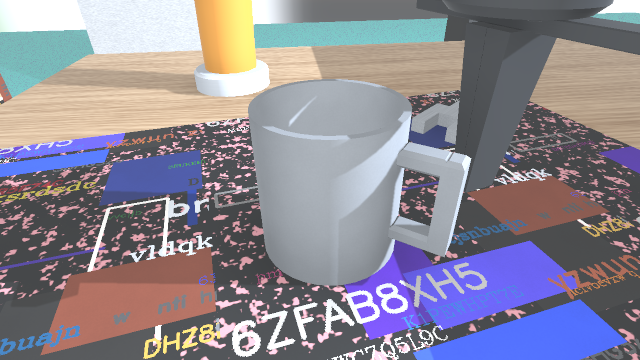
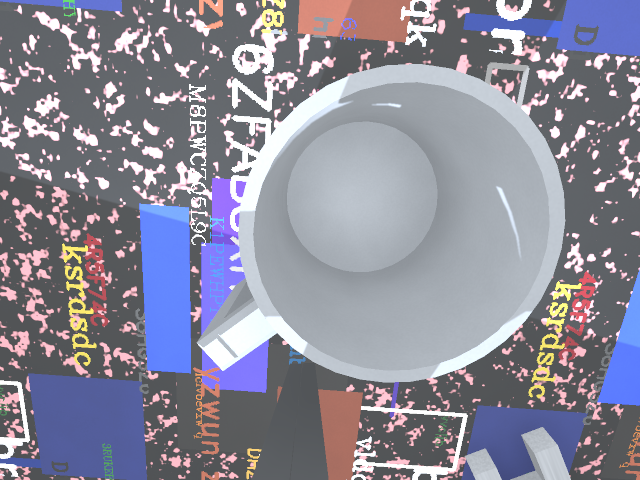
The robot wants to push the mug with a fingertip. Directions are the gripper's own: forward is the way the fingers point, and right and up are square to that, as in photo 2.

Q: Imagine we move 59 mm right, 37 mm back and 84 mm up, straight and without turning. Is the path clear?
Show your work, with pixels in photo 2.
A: Path of the gripper's tip: (303, 380) to (515, 181)
Height above the table: 32 mm to 69 mm
After 31 mm, a finger hits the mug at (385, 380).
Answer: No
